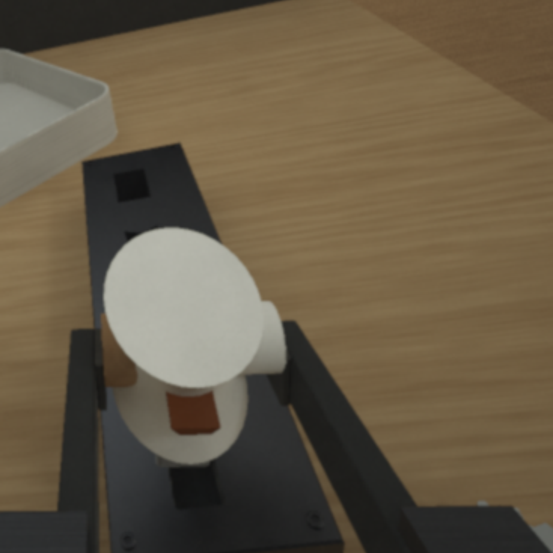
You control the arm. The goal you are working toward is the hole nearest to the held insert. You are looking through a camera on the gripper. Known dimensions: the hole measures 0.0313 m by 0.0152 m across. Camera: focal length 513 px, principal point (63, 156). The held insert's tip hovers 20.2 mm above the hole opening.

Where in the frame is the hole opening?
(189, 453)
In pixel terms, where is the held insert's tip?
(174, 414)
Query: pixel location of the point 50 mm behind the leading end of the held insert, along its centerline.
(179, 309)
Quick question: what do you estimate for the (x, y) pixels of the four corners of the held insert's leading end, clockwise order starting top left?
(146, 371), (189, 369), (208, 465), (157, 466)
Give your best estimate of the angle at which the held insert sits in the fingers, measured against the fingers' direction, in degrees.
70°
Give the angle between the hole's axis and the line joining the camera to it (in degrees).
28°
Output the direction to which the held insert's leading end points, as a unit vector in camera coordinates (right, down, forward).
[0.10, 0.81, 0.57]
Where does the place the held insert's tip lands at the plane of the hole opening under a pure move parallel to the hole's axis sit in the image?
(181, 450)
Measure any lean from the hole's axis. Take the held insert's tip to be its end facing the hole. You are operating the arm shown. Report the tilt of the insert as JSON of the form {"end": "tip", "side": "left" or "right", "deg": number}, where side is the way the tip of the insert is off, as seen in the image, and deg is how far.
{"end": "tip", "side": "left", "deg": 7}
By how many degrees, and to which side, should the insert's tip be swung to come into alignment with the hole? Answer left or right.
7 degrees, right
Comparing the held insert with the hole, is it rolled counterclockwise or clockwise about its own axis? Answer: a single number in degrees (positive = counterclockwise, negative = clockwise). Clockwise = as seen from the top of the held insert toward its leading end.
-3
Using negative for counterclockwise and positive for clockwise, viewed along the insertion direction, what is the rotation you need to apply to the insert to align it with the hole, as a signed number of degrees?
-3°
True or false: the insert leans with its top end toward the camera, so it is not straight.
True
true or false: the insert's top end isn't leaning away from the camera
true
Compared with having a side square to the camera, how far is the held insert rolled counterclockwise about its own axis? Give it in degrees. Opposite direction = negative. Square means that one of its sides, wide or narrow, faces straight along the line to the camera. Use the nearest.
11
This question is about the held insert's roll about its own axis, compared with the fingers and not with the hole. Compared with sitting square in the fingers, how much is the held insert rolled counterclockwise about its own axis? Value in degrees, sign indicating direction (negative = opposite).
0
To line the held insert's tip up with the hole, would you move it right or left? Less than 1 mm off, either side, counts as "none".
right
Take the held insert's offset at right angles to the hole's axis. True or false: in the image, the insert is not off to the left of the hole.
False
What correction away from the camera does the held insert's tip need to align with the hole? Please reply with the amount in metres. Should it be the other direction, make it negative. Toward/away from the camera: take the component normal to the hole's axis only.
-0.0014
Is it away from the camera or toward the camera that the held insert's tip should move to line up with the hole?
toward
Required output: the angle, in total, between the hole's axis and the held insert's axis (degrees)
8°
